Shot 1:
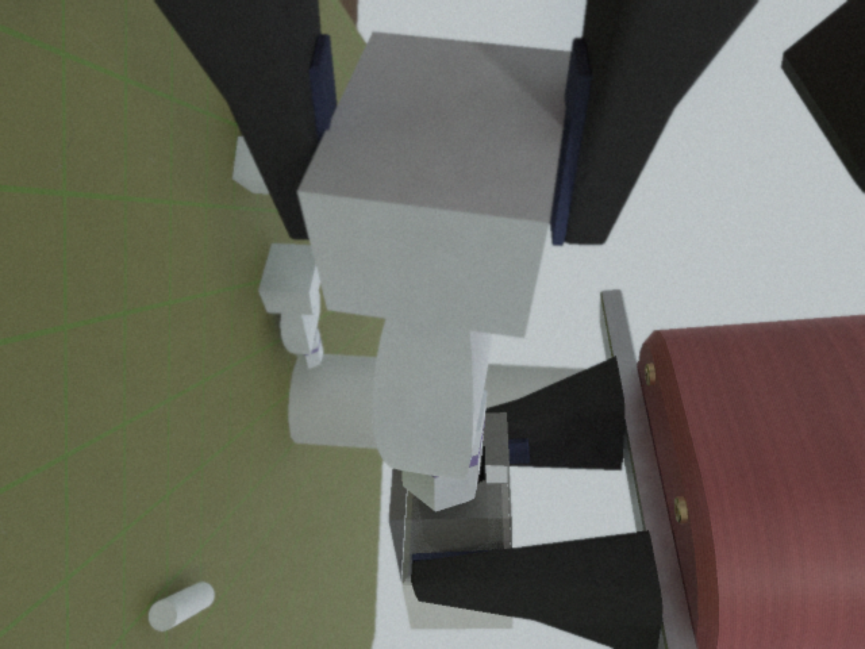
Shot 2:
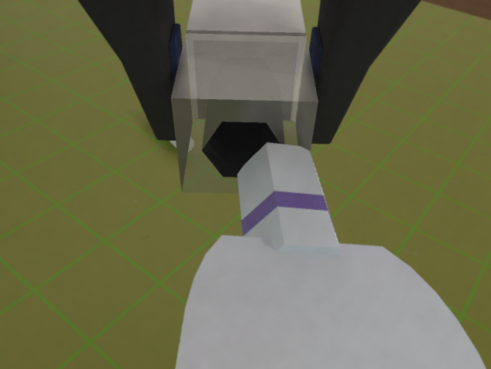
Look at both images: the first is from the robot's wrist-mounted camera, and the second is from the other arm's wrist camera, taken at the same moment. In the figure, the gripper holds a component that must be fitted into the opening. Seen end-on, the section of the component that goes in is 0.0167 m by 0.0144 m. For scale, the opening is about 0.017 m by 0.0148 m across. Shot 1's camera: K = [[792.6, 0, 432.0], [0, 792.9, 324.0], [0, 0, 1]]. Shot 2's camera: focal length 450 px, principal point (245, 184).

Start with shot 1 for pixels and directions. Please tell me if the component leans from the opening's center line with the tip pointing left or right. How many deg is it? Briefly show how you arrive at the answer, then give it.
Tip at (442, 482)
50 mm back along its center line: (445, 320)
If it were straight, that would be at (421, 301)
The difference has a component of 21.2 px right
At about 6.32 px/mm, that's 21.2 / 6.32 = 3.4 mm
Its back end leans asin(3.4 / 50) = 4° that way, so its tip points left
So: Left, 4°
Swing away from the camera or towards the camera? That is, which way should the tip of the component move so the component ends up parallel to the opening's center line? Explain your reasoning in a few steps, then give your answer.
If it were straight, the component would be seen about 35° from end-on
It's seen about 30° from end-on
Its back end leans 35 - 30 = 5° towards the camera, so its tip points away from the camera
So: Towards
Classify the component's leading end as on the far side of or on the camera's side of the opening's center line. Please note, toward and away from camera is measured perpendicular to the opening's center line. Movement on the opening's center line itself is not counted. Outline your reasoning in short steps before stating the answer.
Shot 1: tip at (442, 482), opening at (450, 463)
Shot 2: tip at (277, 167), opening at (243, 151)
Let g be the gap along the axis, d the offset away from shot 1's camera, and s the offset to the right in shot 1
s ≈ -2.2 mm
In shot 1 it looks -3.6 mm out along the axis: 0.59 g + 0.81 d + 0.01 s = -3.6
In shot 2 it looks 6.8 mm across the axis (right is positive): -0.99 d - 0.1 s = 6.8
Solving: g = 3.1 mm, d = -6.6 mm
So: Camera's side
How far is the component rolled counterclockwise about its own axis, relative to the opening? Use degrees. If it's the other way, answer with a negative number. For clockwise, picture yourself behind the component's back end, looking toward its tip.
-9
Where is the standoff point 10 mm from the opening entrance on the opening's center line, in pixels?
(447, 434)
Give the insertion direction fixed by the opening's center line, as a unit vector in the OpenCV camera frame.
[0.07, 0.72, 0.69]
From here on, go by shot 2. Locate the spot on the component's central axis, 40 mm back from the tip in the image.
(314, 353)
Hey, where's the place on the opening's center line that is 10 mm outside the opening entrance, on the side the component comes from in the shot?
(242, 186)
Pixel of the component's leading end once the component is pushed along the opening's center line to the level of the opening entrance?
(276, 157)
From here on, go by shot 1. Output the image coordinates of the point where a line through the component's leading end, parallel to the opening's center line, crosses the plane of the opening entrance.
(443, 490)
